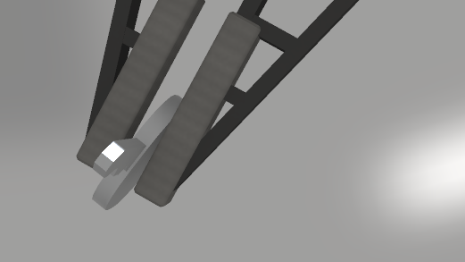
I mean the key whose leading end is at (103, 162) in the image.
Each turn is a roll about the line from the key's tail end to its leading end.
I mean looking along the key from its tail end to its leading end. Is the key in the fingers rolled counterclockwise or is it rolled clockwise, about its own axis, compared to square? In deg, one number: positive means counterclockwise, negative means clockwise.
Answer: 9
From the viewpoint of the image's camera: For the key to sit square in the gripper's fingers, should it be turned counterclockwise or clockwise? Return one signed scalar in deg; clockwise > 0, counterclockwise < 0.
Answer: -9
